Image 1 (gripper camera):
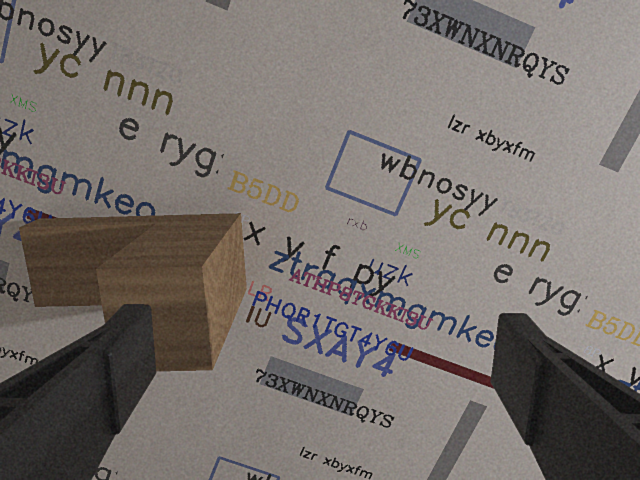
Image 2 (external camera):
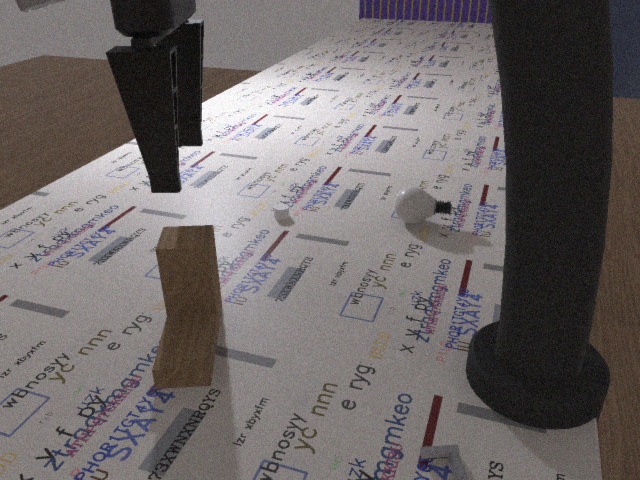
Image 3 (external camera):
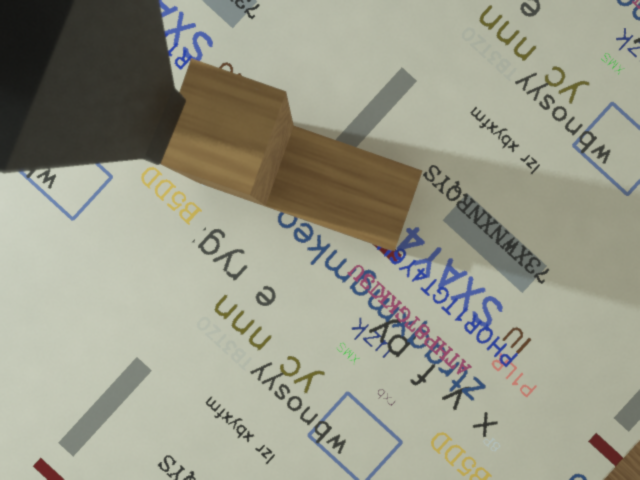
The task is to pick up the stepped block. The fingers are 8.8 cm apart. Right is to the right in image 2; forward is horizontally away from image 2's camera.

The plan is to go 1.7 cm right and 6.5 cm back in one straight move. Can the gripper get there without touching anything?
Yes
